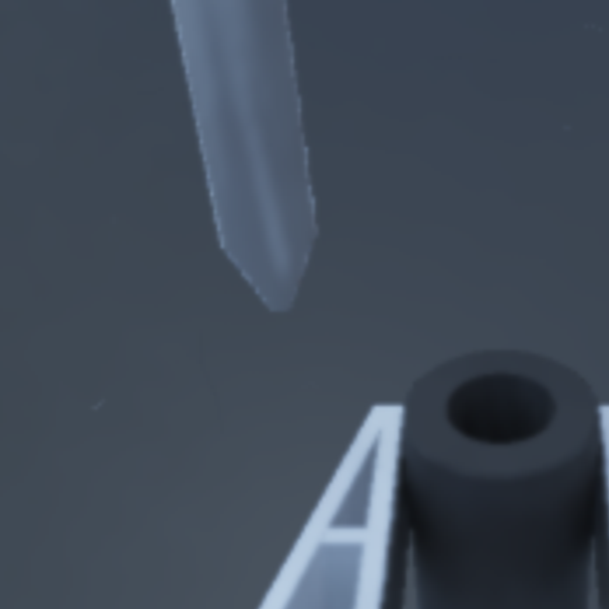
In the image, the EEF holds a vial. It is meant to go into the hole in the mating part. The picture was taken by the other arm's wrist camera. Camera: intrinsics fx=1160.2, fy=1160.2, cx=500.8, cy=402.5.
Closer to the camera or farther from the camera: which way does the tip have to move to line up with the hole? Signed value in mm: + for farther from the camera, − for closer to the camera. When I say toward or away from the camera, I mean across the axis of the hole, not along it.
-19.0
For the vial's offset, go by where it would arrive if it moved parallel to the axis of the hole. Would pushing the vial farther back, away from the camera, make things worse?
Yes
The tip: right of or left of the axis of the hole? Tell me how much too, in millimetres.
Left, 21.6 mm
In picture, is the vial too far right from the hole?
No
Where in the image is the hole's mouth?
(500, 407)
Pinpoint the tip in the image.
(280, 305)
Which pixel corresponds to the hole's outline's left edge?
(445, 412)
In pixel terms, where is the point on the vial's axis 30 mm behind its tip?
(235, 39)
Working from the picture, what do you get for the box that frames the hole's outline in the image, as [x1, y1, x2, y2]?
[445, 373, 555, 444]
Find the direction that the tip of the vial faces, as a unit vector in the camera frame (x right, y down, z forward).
[0.01, 0.76, 0.65]
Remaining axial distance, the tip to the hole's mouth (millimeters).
1.1 mm
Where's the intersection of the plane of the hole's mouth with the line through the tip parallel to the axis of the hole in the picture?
(281, 313)
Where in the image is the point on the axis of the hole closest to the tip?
(500, 399)
